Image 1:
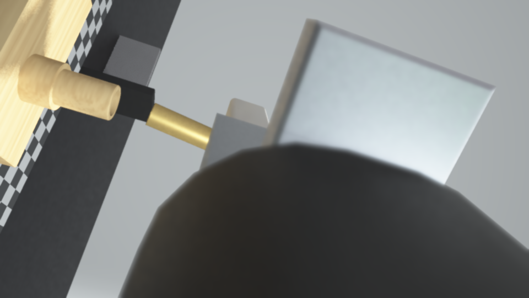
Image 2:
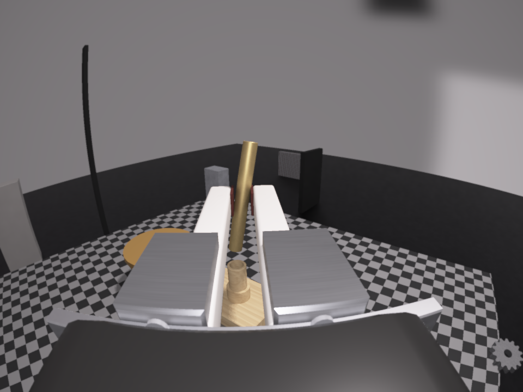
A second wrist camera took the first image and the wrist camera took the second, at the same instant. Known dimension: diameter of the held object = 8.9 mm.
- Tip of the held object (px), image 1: (150, 113)
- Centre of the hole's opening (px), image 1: (114, 103)
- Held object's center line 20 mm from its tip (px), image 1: (200, 135)
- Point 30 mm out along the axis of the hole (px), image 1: (194, 127)
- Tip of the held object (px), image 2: (235, 249)
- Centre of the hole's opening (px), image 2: (236, 264)
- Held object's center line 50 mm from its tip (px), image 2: (245, 174)
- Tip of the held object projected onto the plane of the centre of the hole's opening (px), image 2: (236, 265)
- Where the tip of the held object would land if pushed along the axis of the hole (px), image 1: (114, 102)
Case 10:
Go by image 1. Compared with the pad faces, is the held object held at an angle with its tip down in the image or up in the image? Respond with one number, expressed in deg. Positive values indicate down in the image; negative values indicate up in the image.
-10
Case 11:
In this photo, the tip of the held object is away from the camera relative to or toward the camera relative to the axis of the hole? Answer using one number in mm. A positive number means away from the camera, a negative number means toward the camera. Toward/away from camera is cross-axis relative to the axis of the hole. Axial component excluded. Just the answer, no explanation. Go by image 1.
0
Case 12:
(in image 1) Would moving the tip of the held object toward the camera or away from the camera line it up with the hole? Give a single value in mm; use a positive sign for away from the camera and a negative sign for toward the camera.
0
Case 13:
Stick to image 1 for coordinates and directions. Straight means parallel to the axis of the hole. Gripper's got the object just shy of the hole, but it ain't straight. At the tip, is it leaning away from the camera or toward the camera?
Toward
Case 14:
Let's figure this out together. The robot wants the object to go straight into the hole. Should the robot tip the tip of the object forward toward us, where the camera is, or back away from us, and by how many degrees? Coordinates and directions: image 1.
Back away from us, 9 degrees.
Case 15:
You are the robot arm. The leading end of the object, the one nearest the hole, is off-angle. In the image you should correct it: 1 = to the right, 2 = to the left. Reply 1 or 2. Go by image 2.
1
